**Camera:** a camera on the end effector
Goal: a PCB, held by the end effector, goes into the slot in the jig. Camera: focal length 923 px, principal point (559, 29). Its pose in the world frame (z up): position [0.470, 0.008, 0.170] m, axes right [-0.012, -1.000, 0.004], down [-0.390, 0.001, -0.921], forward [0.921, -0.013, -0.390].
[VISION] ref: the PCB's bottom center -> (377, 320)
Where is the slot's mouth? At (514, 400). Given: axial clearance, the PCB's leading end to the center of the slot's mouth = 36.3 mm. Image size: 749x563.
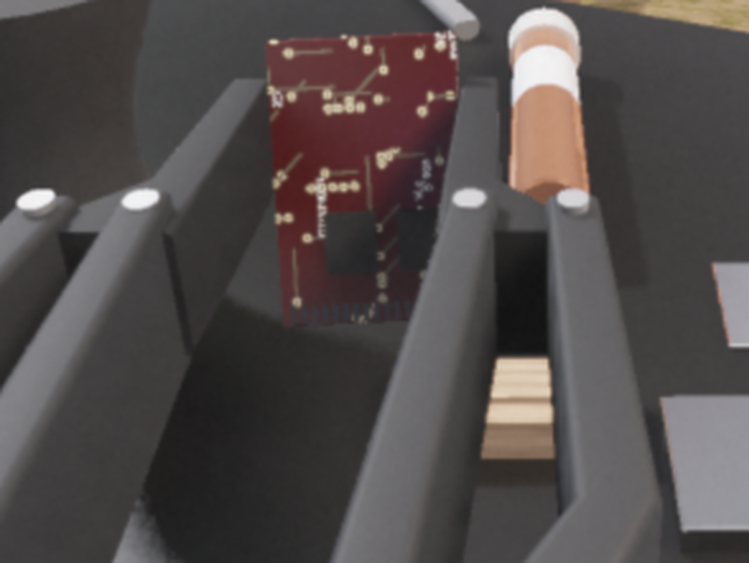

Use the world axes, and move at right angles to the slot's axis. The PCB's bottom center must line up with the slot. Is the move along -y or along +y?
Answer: -y

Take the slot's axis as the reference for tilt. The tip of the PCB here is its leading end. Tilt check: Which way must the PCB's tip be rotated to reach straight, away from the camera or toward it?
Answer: The tip must be rotated 20.6° away from the camera.

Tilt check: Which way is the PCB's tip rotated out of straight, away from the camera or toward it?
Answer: The tip is rotated 20.6° toward the camera.

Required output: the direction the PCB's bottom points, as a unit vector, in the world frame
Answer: [-0.35, -0.05, -0.94]

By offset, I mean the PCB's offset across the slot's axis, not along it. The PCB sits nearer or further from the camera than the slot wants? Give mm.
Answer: Nearer, 12.3 mm.

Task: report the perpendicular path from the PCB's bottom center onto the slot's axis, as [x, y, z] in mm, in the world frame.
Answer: [15.9, -25.5, 0.0]

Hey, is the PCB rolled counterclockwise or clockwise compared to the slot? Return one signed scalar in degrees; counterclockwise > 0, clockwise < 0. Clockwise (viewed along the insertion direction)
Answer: -0.1

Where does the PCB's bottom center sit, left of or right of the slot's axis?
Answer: left

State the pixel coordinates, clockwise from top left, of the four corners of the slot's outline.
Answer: (433, 397), (595, 396), (595, 403), (431, 404)

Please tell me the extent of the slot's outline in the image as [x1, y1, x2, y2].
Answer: [431, 396, 595, 404]

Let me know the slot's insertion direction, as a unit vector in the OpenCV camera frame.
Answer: [0.00, 0.92, 0.39]

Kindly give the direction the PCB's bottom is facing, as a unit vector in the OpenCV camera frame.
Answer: [0.05, 1.00, 0.04]

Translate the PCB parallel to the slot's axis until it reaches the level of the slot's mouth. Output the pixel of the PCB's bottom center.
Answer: (390, 458)

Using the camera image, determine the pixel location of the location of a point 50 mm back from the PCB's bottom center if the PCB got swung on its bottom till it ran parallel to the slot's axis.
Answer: (356, 91)
